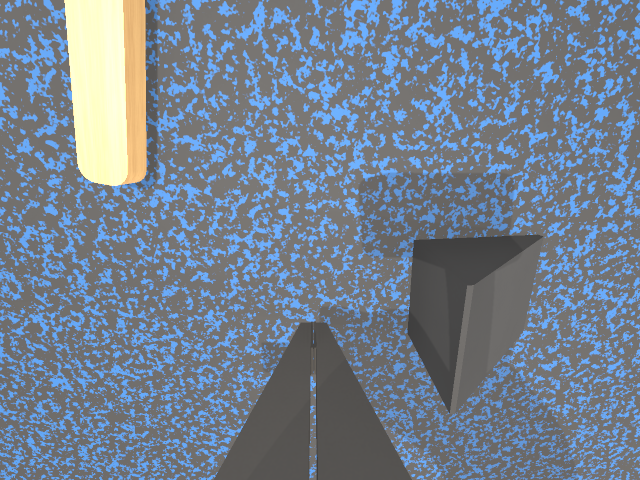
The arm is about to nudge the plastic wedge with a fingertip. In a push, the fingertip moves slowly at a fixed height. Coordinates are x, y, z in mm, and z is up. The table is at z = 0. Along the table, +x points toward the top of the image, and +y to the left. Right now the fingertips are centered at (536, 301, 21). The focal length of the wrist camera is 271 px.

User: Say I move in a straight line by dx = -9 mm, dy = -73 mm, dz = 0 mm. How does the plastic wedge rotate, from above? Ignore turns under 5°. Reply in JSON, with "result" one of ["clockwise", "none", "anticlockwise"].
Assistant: {"result": "anticlockwise"}

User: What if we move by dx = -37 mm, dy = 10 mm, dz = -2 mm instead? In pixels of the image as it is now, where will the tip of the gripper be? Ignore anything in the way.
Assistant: (292, 399)

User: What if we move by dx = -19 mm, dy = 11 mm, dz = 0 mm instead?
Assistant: (288, 370)

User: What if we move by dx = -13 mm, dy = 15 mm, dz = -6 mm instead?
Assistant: (281, 349)

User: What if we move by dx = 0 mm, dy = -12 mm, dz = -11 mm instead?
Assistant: (338, 318)
